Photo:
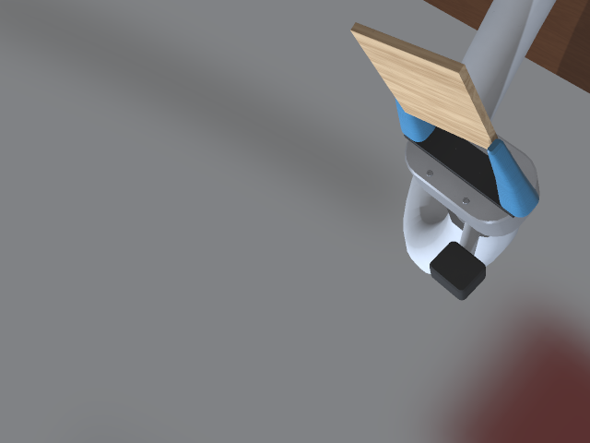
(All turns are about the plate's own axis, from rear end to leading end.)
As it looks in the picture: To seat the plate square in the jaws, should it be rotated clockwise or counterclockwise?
Clockwise
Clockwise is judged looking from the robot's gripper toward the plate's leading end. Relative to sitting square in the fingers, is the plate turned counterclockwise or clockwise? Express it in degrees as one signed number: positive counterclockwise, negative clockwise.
-9.0
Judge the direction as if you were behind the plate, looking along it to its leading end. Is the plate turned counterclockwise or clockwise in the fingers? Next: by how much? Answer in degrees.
Clockwise, 9.0°
